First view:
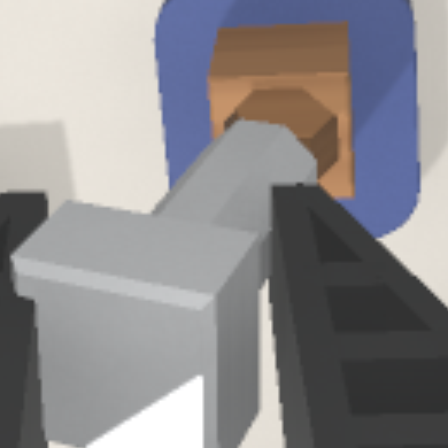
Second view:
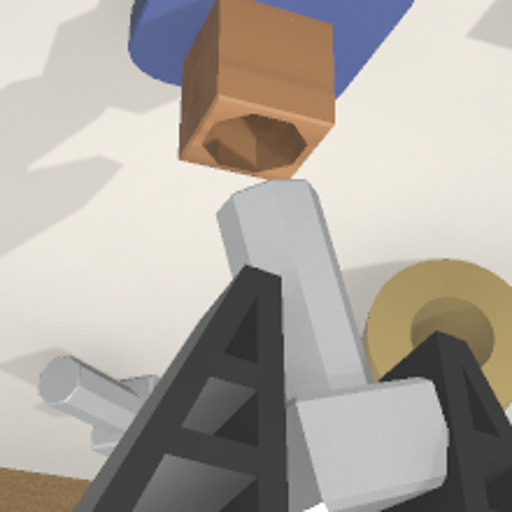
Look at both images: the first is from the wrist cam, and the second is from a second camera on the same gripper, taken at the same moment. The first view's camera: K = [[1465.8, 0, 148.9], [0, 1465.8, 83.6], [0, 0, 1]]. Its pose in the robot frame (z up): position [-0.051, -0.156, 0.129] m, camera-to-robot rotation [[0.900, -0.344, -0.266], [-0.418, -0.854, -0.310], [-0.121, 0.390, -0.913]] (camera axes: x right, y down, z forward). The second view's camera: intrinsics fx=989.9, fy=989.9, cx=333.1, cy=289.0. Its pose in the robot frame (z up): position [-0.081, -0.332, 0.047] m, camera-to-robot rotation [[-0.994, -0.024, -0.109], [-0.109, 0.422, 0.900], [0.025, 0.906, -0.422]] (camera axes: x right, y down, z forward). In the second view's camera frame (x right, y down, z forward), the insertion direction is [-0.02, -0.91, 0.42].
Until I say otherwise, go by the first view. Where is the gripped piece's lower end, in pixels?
(263, 172)

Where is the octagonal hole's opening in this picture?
(281, 140)

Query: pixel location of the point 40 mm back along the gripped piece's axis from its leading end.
(116, 367)

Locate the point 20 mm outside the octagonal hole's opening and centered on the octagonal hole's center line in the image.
(274, 222)

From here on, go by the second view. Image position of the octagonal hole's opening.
(254, 144)

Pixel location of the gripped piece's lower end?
(266, 201)

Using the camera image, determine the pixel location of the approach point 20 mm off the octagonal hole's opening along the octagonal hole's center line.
(253, 280)

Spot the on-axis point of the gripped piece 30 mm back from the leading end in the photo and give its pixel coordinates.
(328, 421)

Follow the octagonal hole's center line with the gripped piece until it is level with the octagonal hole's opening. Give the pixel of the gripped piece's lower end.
(266, 147)

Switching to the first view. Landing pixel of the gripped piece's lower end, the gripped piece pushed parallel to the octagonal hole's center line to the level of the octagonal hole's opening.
(267, 140)

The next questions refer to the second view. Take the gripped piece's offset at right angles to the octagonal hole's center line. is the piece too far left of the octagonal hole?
no

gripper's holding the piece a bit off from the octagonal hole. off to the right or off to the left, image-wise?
to the right

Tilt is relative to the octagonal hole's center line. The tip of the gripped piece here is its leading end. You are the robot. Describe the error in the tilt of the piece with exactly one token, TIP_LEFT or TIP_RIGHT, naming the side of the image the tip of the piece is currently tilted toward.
TIP_LEFT

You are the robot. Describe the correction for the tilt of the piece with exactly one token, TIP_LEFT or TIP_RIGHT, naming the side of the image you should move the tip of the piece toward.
TIP_RIGHT

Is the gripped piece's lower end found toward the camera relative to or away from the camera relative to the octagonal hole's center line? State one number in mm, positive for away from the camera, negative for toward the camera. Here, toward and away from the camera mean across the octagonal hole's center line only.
0.6

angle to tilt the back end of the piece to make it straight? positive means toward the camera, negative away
+6°

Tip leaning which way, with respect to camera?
Toward the camera.
